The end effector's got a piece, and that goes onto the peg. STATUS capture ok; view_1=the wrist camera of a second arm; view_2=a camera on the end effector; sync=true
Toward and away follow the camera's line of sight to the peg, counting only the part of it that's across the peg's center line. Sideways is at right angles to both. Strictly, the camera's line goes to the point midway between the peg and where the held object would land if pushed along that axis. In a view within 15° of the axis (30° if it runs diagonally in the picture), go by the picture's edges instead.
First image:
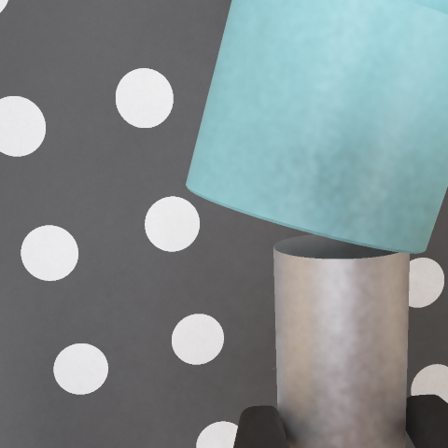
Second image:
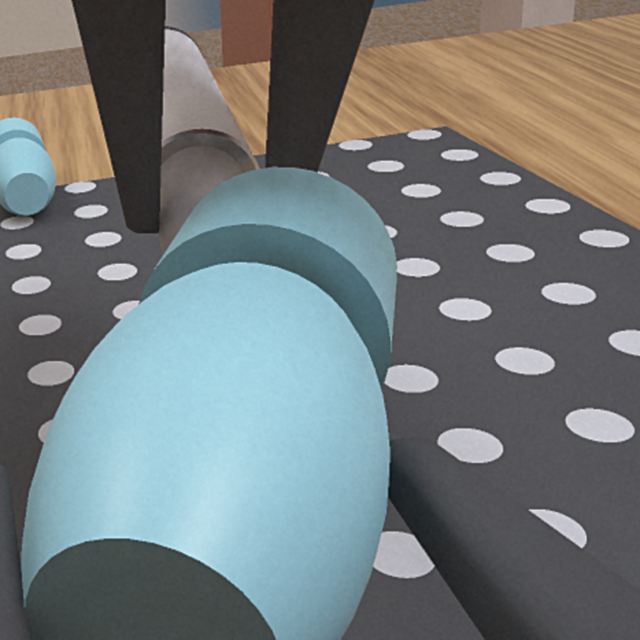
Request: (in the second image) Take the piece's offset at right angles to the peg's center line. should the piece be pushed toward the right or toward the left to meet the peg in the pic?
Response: toward the left

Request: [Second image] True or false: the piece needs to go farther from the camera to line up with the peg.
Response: True

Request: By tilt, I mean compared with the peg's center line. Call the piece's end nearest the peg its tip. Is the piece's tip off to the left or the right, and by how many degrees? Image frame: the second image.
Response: The right, 16°

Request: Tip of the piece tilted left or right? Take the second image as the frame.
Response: Right
